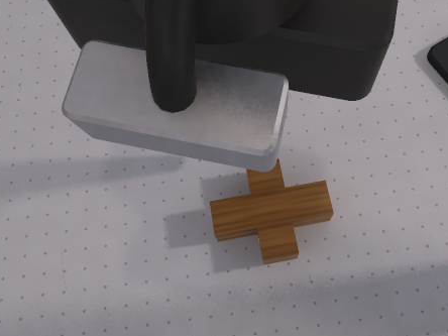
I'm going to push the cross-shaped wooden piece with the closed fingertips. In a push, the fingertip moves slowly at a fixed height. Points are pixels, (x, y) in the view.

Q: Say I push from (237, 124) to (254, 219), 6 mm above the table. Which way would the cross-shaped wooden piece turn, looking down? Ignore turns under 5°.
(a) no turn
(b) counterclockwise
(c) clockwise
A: b
